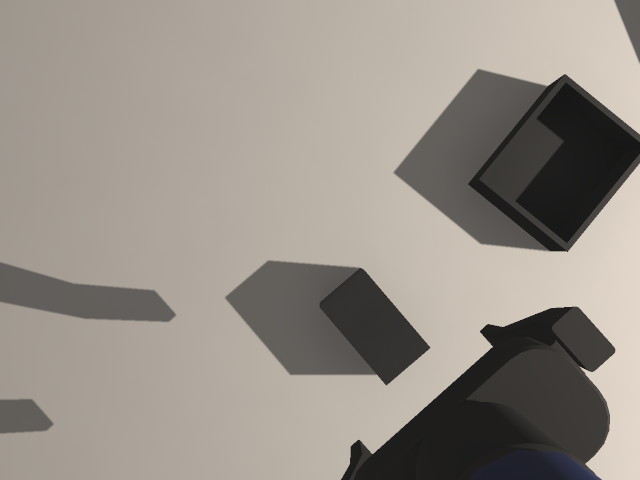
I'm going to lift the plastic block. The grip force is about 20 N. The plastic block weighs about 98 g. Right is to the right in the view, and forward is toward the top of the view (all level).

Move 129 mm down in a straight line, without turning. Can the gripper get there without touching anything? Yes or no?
No
